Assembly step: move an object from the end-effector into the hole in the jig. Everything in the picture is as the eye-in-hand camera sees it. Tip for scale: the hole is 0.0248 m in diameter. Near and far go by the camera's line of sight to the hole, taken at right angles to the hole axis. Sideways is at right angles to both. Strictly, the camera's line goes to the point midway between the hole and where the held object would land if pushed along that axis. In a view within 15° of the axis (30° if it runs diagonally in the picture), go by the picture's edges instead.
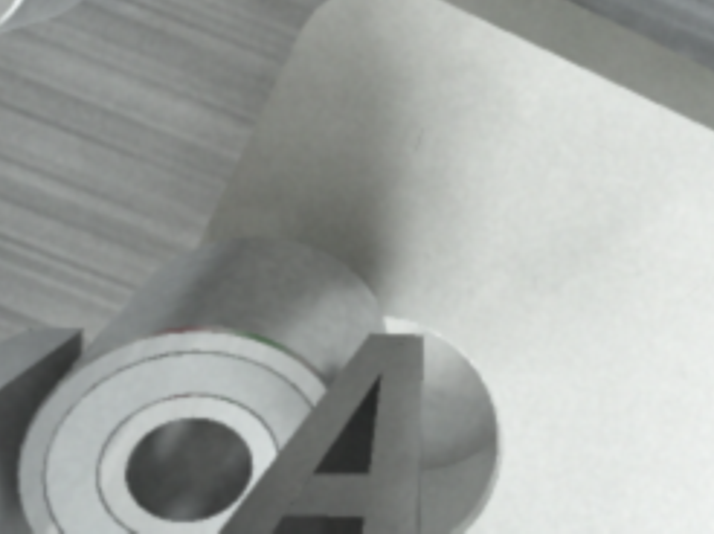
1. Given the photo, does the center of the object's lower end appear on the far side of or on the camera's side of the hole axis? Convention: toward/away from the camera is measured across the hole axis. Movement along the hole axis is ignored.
Camera's side
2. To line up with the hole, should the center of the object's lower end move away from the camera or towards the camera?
Away
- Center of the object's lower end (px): [250, 358]
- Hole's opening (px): [373, 443]
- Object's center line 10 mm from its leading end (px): [199, 453]
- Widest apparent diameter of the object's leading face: 284 px
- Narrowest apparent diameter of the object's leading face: 236 px
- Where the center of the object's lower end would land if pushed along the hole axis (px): [289, 314]
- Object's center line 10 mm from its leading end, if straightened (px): [178, 442]
